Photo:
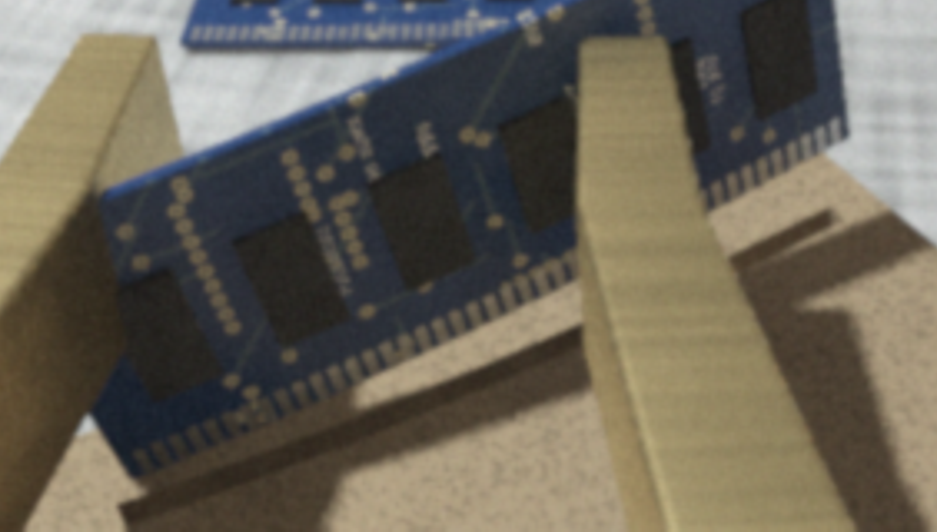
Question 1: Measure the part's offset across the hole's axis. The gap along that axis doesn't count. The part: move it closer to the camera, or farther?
Closer
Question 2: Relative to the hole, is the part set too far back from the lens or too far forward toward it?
Too far back from the lens, 2.2 mm.
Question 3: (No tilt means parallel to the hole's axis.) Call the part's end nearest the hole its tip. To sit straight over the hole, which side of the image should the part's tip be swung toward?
Left
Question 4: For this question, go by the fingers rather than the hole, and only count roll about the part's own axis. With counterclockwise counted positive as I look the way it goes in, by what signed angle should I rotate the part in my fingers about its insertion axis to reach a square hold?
-28°
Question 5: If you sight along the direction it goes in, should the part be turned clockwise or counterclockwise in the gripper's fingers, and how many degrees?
Clockwise, 28 degrees
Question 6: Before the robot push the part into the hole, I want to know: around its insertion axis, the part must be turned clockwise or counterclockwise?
Counterclockwise
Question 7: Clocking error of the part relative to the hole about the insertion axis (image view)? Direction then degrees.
CW 3 deg
